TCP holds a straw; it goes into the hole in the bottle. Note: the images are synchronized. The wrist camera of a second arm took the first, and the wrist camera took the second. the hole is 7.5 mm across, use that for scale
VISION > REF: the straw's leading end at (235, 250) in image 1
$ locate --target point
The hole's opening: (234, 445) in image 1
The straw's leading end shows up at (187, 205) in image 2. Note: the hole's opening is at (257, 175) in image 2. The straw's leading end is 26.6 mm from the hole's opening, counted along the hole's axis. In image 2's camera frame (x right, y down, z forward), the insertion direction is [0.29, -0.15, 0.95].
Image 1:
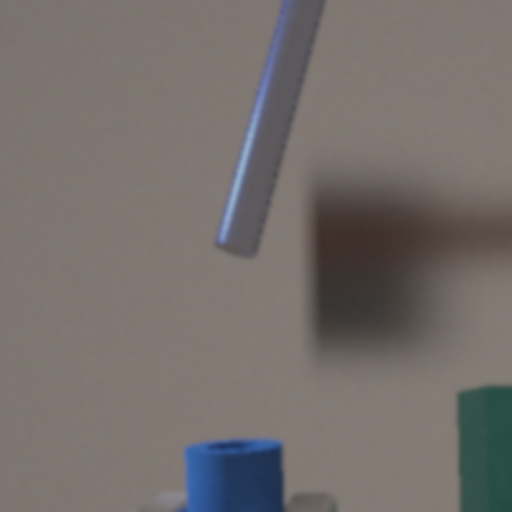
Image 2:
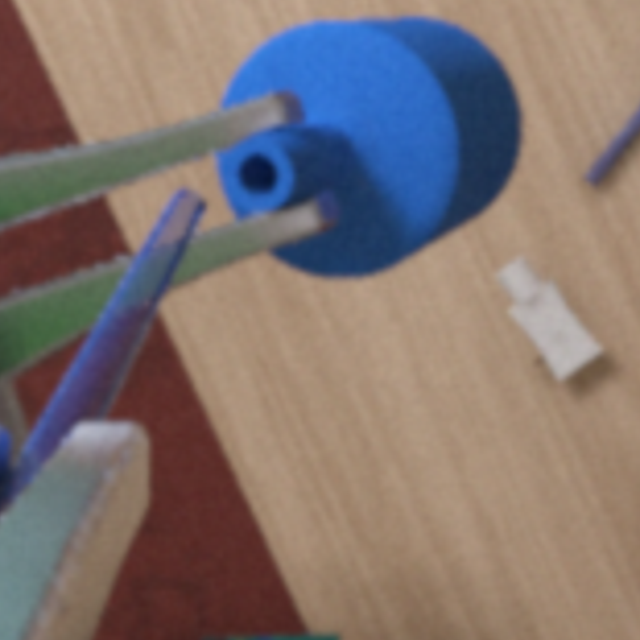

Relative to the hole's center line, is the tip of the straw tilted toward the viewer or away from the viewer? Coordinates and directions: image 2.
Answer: Away

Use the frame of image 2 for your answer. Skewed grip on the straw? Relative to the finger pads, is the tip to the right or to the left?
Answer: Left

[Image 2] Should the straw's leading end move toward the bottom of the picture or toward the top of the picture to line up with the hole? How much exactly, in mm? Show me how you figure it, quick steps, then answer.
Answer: Tip at (187, 205), hole at (257, 175)
Gap along the axis ≈ 26.6 mm
Pushed straight in, it lands at (258, 183)
Its miss has a component of 8.0 px toward the bottom of the picture
Scale that way ≈ 5.8 px/mm
Offset = 8.0 / 5.8 = 1.4 mm
Final answer: Up, 1.4 mm

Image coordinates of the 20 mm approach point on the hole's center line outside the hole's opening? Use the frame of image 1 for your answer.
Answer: (228, 299)

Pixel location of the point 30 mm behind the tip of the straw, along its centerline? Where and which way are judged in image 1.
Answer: (290, 51)

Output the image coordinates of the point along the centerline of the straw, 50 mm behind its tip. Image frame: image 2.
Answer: (126, 320)

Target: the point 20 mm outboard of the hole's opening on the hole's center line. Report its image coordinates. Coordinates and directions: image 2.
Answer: (206, 190)

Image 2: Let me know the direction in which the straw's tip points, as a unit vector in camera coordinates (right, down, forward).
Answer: [-0.03, -0.28, 0.96]

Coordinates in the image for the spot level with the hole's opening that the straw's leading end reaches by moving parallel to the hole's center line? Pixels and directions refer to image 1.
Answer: (243, 445)

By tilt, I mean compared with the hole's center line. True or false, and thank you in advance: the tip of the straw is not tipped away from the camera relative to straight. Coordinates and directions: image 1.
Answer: True

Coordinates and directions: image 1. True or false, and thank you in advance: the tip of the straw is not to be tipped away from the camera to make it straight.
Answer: False
